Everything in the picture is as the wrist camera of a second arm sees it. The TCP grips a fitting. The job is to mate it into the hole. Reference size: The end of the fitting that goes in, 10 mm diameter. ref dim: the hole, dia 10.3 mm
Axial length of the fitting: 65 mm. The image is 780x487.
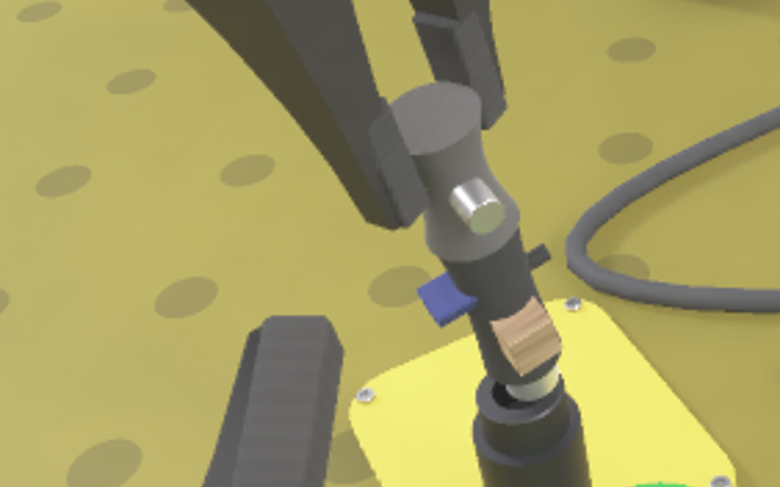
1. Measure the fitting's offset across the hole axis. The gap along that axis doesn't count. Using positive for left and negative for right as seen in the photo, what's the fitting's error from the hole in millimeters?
-2.7 mm
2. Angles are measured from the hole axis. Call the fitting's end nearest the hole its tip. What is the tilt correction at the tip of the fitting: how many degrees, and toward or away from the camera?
8° toward the camera
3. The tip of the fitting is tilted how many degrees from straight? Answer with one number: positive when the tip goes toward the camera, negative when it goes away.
-8°
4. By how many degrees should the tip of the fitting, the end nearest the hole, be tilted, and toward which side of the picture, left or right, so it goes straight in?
7° to the left
